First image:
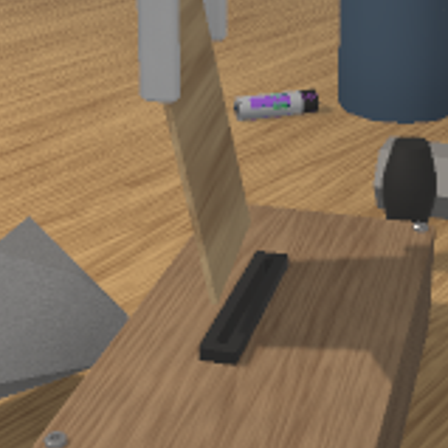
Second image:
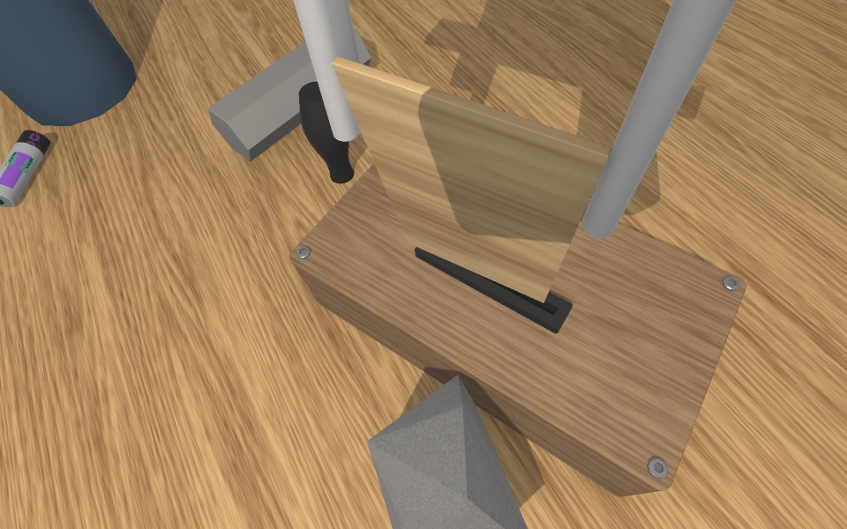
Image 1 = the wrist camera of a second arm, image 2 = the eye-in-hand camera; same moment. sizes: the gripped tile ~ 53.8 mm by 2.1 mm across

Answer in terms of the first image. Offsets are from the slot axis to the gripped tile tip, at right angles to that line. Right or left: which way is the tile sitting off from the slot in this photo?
left

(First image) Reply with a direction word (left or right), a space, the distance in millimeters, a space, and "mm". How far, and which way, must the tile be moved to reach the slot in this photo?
right 4 mm

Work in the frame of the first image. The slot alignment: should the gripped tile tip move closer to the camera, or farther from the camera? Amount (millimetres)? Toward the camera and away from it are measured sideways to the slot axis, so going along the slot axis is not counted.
5 mm closer

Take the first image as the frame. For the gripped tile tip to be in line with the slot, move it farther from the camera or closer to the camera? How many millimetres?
5 mm closer

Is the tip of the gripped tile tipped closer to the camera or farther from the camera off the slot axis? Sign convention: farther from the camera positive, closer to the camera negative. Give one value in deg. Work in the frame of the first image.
-1

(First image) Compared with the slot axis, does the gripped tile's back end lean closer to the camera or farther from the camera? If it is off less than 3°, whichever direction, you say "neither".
neither

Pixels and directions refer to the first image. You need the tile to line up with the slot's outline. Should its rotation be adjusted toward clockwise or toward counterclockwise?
It should be adjusted toward clockwise.

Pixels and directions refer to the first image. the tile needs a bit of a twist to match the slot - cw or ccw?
cw
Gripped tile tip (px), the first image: [232, 260]
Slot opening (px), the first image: [247, 297]
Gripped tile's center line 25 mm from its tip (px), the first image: [216, 191]
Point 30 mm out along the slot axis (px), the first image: [245, 213]
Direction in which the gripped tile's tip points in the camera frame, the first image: [0.18, 0.91, 0.36]
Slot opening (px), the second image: [489, 276]
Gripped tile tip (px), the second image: [474, 269]
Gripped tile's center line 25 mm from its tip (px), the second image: [472, 242]
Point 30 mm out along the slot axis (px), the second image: [495, 232]
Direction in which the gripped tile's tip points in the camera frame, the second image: [0.12, 0.34, 0.93]
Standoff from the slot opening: 10 mm
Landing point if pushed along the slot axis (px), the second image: [473, 283]
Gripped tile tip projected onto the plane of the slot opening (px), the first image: [233, 289]

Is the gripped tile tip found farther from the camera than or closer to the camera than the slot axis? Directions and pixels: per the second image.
Closer

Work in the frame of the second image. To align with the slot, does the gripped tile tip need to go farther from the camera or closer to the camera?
Farther
